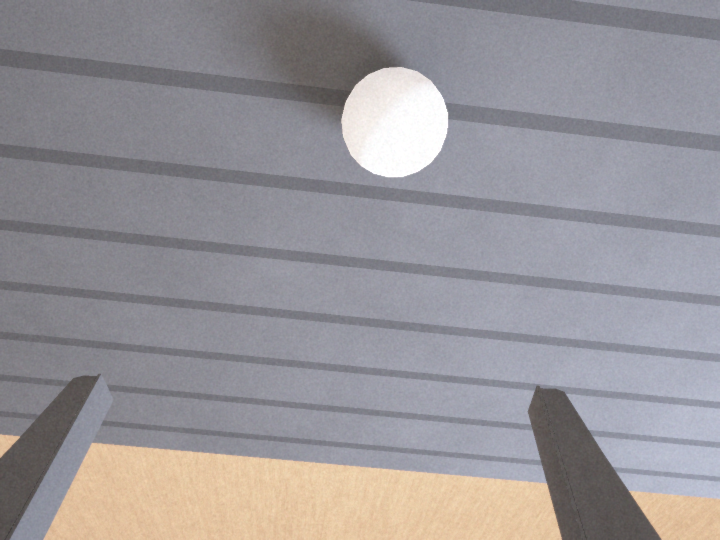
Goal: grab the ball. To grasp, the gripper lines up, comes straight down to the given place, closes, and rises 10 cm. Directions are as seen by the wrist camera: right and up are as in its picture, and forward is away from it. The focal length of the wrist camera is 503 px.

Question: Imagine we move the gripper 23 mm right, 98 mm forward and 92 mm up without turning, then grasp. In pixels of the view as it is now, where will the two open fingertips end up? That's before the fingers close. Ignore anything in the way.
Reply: (294, 91) and (504, 94)

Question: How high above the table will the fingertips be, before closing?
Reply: 29 mm

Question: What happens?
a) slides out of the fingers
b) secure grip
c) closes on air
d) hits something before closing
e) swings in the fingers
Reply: a

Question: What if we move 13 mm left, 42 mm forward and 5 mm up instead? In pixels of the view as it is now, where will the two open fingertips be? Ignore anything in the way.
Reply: (137, 334) and (430, 342)

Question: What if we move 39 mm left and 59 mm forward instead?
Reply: (75, 342) and (336, 349)
